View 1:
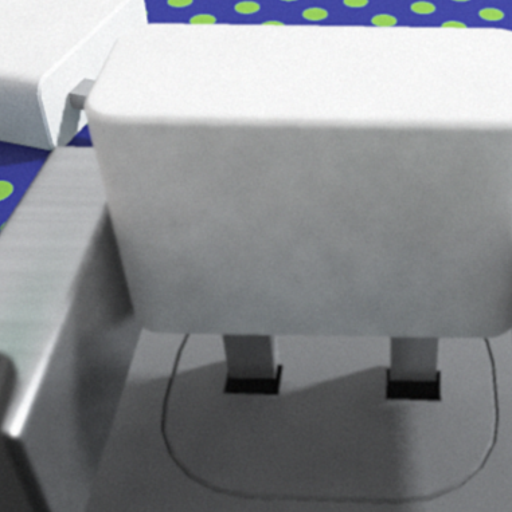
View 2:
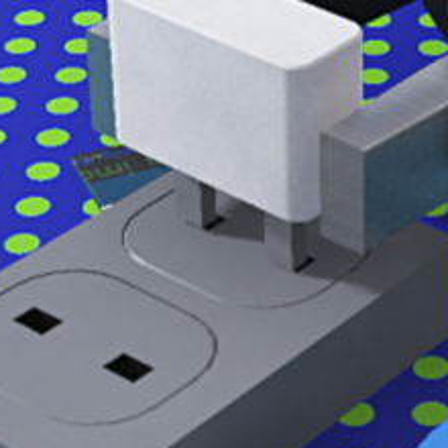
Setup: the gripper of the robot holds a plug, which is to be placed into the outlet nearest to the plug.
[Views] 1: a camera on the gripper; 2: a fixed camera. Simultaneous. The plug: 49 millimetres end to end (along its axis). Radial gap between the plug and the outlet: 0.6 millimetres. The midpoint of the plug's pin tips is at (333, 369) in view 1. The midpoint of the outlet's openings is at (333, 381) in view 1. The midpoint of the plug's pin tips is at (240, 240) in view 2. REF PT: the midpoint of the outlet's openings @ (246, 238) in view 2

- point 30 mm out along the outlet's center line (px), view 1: (330, 218)
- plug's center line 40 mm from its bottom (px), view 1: (322, 137)
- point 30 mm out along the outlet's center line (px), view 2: (239, 98)
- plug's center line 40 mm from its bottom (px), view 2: (234, 52)
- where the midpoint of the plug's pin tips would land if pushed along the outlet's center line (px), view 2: (240, 242)
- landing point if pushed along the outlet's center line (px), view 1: (333, 371)

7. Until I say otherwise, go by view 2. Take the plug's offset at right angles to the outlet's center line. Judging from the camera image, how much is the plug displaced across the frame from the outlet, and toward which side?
1 mm toward the left

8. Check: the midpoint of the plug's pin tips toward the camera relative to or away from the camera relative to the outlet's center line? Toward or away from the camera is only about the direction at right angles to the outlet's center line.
toward

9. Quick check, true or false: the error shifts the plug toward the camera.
True
